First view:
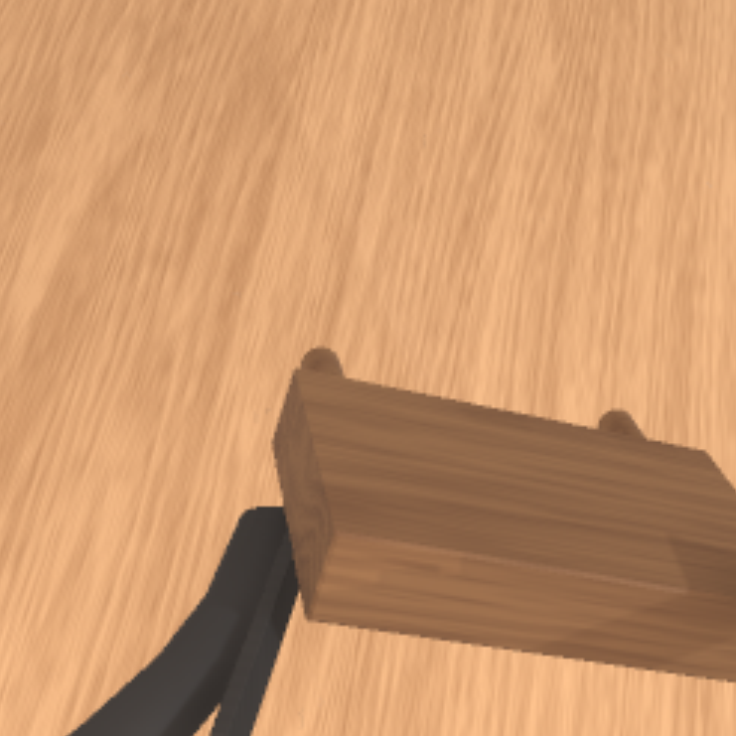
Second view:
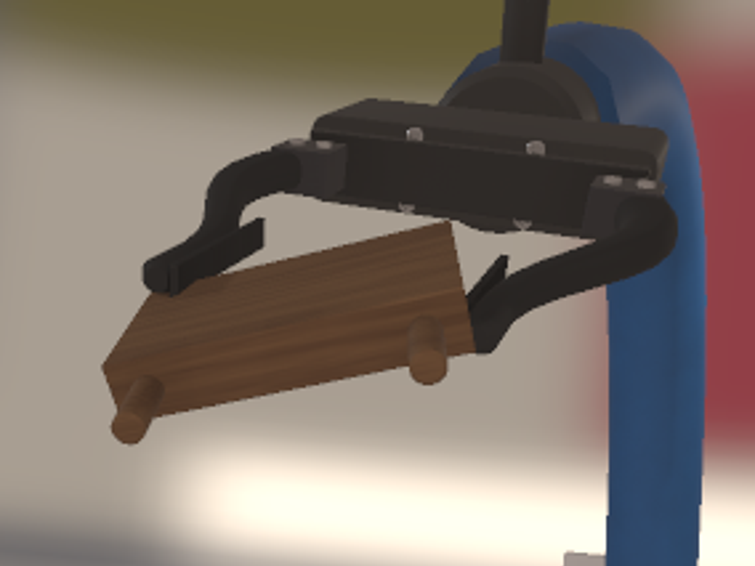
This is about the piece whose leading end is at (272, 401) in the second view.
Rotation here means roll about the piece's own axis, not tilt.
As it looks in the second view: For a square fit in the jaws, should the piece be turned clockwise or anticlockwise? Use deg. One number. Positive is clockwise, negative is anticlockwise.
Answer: +18
